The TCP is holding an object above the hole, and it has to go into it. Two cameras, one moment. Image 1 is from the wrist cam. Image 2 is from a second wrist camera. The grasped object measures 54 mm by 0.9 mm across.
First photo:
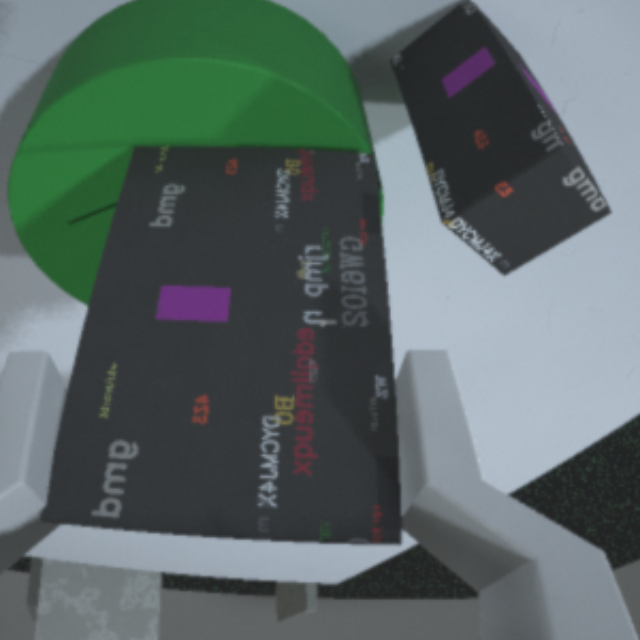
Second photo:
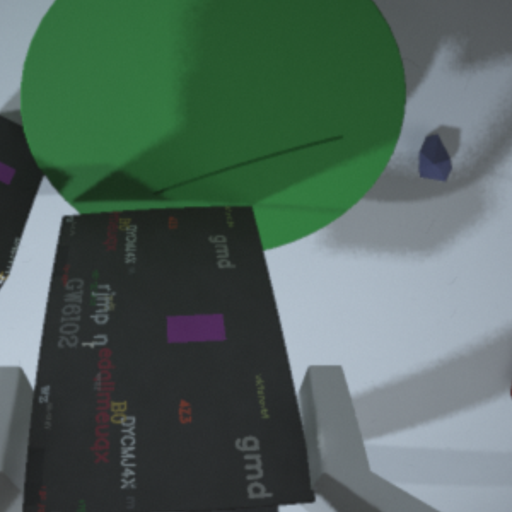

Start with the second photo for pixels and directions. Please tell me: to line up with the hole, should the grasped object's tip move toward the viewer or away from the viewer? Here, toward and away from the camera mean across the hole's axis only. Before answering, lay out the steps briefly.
The second photo: tip at [156, 209], hole at [245, 163]
The first photo: tip at [253, 148], hole at [155, 189]
Let g be the gap along the axis, d the offset away from the second photo's camera, and s the offset to the right in the second photo
s ≈ -24.7 mm
In the second photo it looks 8.7 mm out along the axis: 0.54 g + 0.83 d + 0.14 s = 8.7
In the first photo it looks -12.8 mm out along the axis: 0.67 g - 0.72 d + 0.22 s = -12.8
Solving: g = 2.8 mm, d = 12.8 mm
Answer: toward

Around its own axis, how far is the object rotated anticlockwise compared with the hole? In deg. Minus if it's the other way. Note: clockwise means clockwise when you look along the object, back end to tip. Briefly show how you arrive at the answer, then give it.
Across its tip, its midline runs from [67, 215] to [247, 206]
Matched to the hole, that would run from [79, 241] to [242, 177]
So it's rolled about 23° clockwise
Answer: -23
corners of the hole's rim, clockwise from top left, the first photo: [69, 221], [251, 152], [253, 156], [72, 224]
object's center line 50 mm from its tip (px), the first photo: [235, 331]
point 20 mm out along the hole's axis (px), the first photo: [145, 247]
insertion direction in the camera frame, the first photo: [0.00, -0.86, 0.51]
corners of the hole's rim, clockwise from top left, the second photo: [156, 191], [338, 135], [339, 139], [158, 194]
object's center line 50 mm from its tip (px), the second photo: [161, 350]
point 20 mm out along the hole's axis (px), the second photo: [252, 207]
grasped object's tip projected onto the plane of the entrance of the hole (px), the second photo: [157, 203]
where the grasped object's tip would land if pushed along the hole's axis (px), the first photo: [253, 141]

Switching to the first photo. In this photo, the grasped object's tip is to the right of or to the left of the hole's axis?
right

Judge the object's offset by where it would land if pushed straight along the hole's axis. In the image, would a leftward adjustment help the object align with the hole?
Yes

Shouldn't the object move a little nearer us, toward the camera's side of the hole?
No
